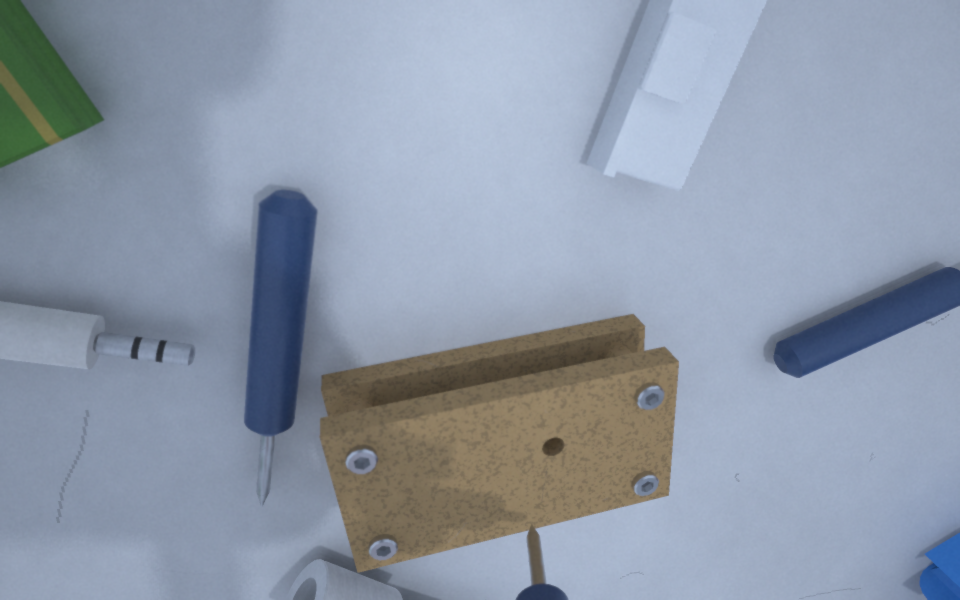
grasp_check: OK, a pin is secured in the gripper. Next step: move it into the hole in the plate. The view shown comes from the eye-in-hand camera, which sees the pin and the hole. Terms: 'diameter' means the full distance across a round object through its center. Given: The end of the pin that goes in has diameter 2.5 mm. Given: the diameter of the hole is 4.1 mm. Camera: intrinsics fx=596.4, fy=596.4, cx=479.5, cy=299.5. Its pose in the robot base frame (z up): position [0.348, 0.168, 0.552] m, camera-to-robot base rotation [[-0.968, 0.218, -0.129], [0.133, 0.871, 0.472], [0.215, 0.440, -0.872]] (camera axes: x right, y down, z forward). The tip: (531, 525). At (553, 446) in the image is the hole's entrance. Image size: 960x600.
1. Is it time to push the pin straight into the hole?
No. Swing the pin's tail end 8 degrees to the right and 16 degrees away from the viewer, pivoting on its tip. Move the pin 9.1 mm to the right and 13.9 mm toward the viewer. Then guide it straight in.

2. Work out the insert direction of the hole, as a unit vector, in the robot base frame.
[0.00, 0.00, -1.00]

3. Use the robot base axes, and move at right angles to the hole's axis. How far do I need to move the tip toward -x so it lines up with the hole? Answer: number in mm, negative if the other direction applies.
6.0

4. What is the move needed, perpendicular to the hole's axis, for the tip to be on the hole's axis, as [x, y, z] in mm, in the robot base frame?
[-6.0, -15.5, 0.0]

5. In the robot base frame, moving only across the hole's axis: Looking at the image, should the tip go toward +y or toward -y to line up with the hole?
-y

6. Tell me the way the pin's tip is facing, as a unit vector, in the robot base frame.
[-0.19, 0.24, -0.95]

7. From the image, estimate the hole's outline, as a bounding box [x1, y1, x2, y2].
[542, 437, 564, 456]

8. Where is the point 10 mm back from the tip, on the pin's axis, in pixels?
(536, 562)

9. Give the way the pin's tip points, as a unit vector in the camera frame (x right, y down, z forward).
[0.01, -0.25, 0.97]

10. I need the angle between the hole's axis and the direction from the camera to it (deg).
45

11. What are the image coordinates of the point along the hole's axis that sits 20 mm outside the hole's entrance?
(597, 537)

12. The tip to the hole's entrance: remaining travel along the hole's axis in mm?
1.8 mm

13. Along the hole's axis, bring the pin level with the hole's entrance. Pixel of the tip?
(528, 517)
